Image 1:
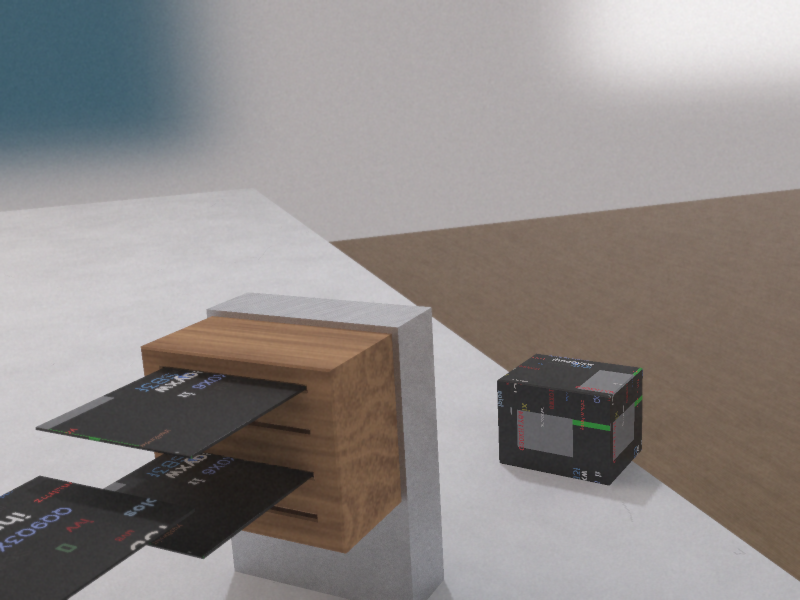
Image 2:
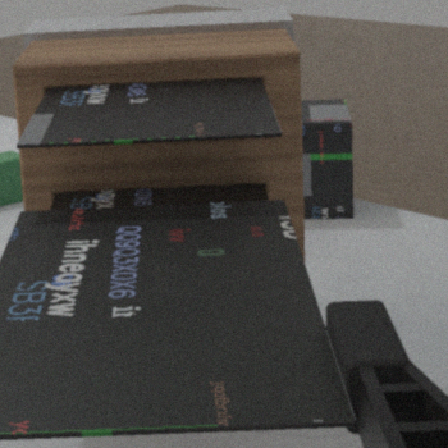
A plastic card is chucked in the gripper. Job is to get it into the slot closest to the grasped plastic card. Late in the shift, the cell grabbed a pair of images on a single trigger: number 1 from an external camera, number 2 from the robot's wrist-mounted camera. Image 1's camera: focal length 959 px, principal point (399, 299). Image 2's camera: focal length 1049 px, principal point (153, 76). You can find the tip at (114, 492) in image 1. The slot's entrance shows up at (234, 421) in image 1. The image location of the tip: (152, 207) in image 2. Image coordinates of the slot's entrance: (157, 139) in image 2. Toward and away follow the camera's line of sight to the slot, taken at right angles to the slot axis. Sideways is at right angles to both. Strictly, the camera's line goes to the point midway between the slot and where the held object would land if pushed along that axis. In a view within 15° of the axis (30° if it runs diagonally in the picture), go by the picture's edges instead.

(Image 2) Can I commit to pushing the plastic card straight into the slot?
Yes. It's lined up and straight, so slide it straight in.
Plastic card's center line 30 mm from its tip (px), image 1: (24, 545)
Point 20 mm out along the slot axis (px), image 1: (193, 445)
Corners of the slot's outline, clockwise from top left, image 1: (167, 408), (306, 430), (306, 435), (168, 412)
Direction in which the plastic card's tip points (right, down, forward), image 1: [0.45, -0.25, 0.85]
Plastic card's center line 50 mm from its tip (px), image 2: (145, 310)
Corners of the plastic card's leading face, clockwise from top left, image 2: (27, 210), (277, 199), (277, 203), (27, 214)
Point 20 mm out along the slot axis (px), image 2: (155, 162)
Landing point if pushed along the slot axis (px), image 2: (156, 140)
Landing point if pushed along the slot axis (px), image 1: (234, 421)
